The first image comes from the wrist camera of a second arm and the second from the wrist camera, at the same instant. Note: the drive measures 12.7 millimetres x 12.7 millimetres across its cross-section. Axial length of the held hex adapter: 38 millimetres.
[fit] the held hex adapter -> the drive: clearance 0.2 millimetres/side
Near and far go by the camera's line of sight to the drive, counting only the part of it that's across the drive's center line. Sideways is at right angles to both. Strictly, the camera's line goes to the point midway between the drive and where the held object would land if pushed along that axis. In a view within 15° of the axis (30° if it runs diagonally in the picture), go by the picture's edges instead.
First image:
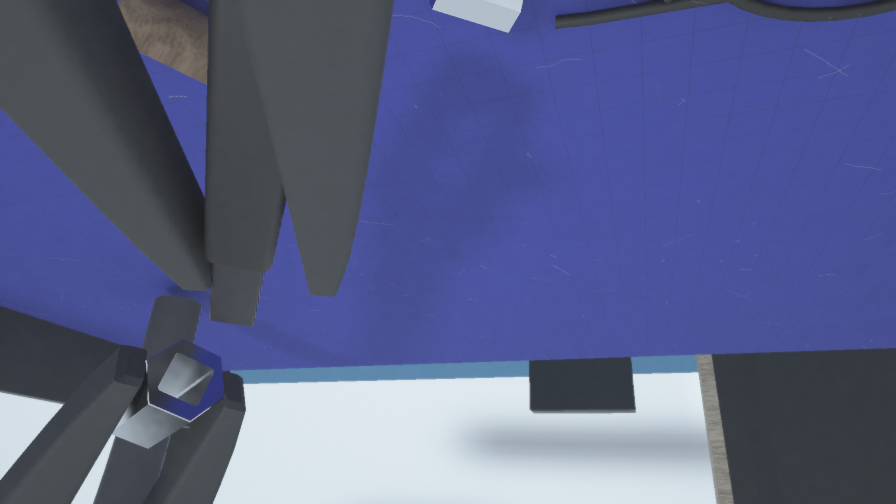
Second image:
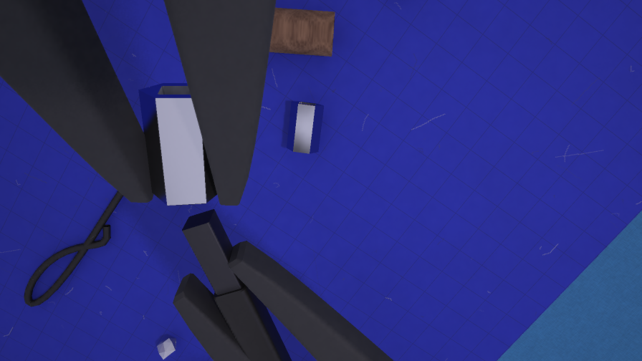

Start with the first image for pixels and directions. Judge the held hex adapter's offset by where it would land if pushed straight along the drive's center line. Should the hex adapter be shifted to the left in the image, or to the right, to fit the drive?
It should be shifted to the right.
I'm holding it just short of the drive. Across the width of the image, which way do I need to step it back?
To the right.
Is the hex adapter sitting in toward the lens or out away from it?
in
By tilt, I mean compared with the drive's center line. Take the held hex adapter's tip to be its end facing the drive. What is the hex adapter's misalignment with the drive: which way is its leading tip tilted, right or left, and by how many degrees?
Right, 21 degrees
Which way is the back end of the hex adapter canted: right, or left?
It's canted left.
